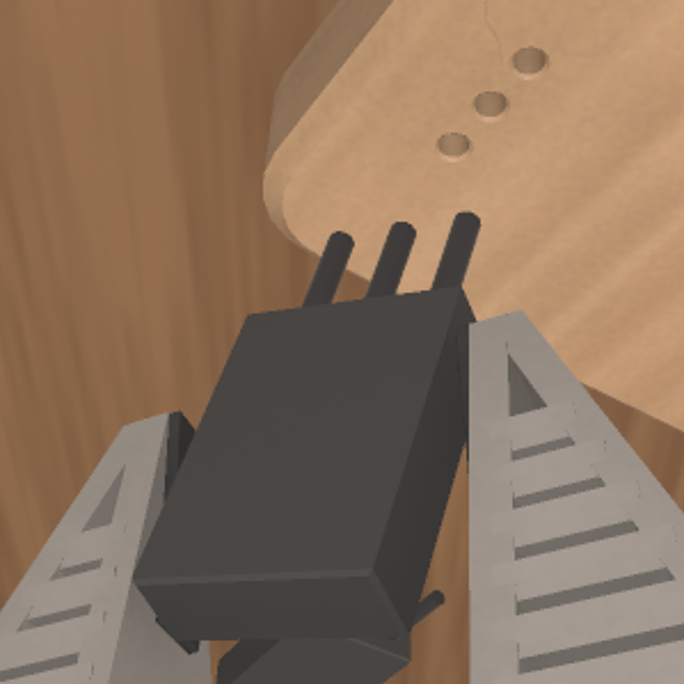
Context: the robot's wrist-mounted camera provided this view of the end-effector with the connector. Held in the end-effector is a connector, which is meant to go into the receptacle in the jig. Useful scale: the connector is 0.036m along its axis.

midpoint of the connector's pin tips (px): (403, 232)
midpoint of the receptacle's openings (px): (490, 106)
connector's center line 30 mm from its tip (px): (291, 540)
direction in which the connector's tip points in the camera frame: [0.29, -0.71, 0.64]
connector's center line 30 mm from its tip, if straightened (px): (386, 567)
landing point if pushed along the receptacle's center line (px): (409, 102)
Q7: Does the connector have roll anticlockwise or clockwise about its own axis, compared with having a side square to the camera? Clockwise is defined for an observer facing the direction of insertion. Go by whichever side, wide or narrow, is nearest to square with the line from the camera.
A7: anticlockwise
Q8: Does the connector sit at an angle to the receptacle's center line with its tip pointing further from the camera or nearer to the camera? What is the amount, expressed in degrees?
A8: further, 3 degrees
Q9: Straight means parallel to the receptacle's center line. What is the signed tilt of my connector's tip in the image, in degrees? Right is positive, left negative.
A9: 11°
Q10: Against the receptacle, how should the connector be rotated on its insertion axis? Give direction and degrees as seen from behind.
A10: Anticlockwise 35°
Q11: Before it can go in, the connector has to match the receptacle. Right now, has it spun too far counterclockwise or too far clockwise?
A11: clockwise
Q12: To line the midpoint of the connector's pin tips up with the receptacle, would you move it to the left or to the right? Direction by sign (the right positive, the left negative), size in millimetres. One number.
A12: +6
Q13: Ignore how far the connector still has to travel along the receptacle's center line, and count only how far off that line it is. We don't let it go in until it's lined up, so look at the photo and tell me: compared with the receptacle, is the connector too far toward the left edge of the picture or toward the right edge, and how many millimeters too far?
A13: Toward the left edge, 6 mm
